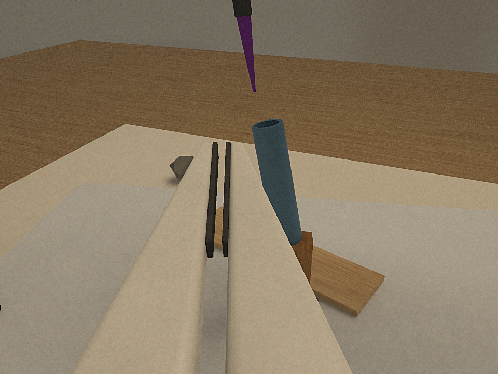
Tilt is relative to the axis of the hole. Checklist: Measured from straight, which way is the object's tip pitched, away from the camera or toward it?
The tip is pitched 5° toward the camera.

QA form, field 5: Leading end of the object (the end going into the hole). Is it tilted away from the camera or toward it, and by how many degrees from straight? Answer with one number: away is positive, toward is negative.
-5°

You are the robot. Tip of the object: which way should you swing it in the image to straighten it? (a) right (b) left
a

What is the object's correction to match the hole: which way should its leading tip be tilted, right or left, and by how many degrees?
Right, 2 degrees

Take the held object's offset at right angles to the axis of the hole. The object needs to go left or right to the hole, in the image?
Right
